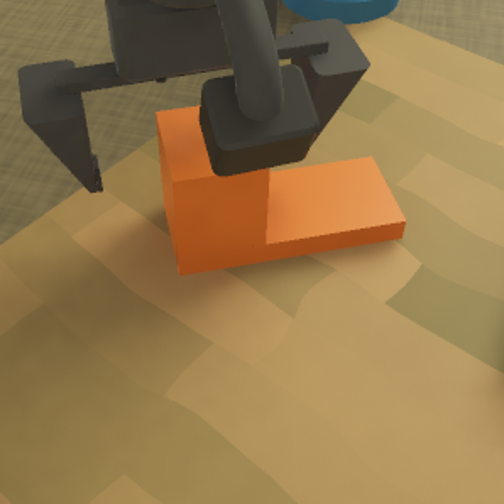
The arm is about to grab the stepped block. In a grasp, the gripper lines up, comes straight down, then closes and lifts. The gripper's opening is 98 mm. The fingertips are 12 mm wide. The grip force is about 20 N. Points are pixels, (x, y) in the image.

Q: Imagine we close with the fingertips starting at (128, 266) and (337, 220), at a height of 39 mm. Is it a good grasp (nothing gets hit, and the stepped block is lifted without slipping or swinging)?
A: No
